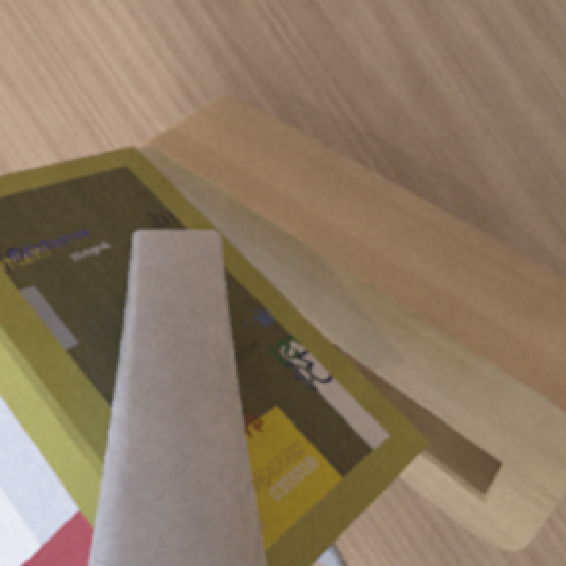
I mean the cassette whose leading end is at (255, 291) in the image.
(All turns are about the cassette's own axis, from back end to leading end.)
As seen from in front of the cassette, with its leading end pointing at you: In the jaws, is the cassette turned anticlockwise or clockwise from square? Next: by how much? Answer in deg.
10.4° anticlockwise
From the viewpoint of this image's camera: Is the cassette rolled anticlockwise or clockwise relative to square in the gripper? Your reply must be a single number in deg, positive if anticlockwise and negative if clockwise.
-10.4
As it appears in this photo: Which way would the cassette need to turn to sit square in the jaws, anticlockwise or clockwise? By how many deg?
10.4° anticlockwise
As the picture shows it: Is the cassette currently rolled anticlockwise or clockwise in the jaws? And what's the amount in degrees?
10.4° clockwise
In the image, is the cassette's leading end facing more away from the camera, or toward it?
away
